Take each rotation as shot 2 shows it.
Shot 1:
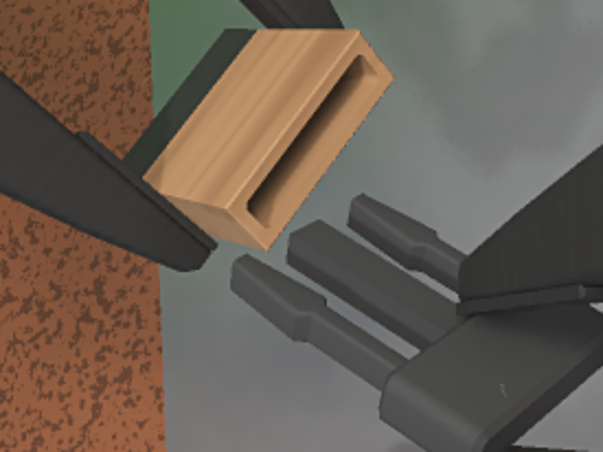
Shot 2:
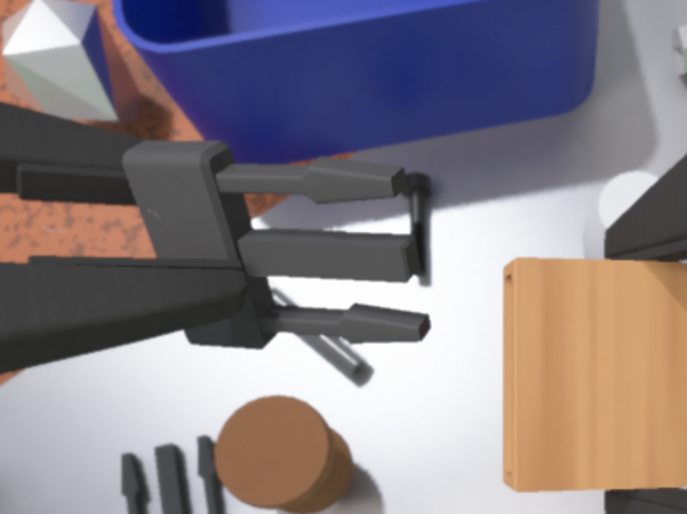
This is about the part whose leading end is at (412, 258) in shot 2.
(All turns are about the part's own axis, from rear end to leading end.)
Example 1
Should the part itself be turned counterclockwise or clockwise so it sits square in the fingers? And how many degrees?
30° counterclockwise
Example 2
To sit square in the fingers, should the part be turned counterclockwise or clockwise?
Counterclockwise
